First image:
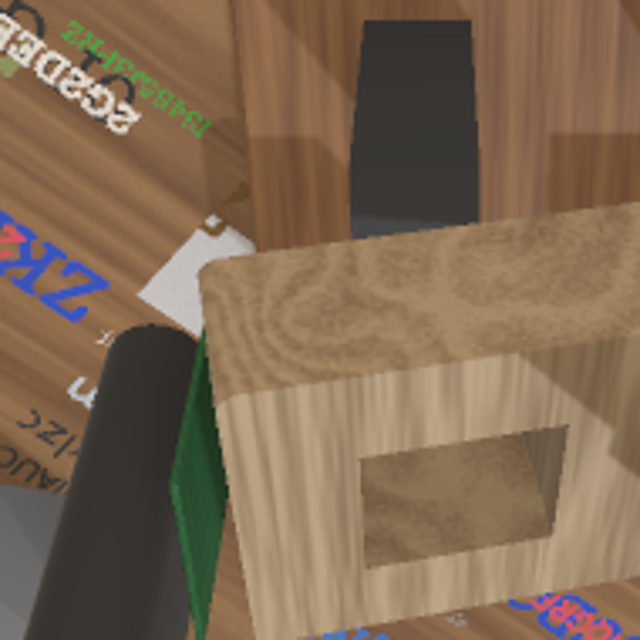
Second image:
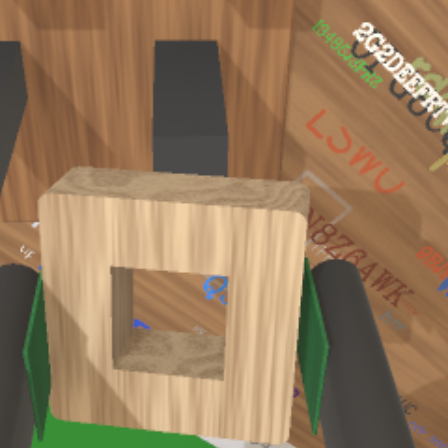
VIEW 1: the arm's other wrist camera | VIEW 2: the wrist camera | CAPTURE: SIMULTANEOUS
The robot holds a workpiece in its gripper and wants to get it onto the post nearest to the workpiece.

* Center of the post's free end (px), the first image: [416, 232]
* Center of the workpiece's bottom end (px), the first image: [430, 372]
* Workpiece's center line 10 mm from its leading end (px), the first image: [450, 452]
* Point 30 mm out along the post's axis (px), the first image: [413, 377]
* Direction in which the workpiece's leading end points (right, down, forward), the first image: [-0.23, -0.76, 0.61]
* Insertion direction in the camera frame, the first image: [-0.04, -0.57, 0.82]
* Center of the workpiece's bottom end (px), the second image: [184, 285]
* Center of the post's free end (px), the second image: [190, 169]
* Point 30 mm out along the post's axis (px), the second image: [194, 257]
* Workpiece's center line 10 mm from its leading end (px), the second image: [174, 309]
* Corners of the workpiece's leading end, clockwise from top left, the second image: [67, 165], [311, 182], [292, 397], [76, 374]
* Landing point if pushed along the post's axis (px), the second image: [181, 182]
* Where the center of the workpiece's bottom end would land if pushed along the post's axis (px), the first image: [430, 208]

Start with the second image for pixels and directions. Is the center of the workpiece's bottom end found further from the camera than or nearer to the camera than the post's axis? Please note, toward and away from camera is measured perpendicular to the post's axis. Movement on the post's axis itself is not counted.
Further

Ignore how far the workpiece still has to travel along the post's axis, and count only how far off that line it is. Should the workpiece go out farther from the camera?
No

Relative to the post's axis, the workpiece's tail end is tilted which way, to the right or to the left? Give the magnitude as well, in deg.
11° left

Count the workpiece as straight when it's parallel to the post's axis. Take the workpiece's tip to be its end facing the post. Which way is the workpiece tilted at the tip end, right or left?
Right

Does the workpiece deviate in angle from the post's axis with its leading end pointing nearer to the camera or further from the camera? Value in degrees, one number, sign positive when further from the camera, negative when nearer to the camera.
17

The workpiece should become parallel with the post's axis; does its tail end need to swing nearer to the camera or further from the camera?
Further
